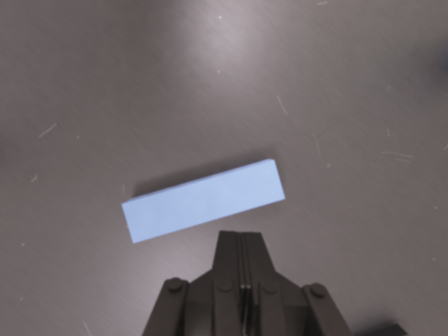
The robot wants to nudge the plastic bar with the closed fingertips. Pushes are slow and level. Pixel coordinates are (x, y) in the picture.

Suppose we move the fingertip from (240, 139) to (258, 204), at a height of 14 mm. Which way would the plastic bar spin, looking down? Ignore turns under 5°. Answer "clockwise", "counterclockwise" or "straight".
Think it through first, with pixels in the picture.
In the picture, it goes mostly down.
The center of mass is at (205, 198).
The push's line passes right of the center of mass.
Pushing down, right of the center of mass, turns it clockwise.
Answer: clockwise
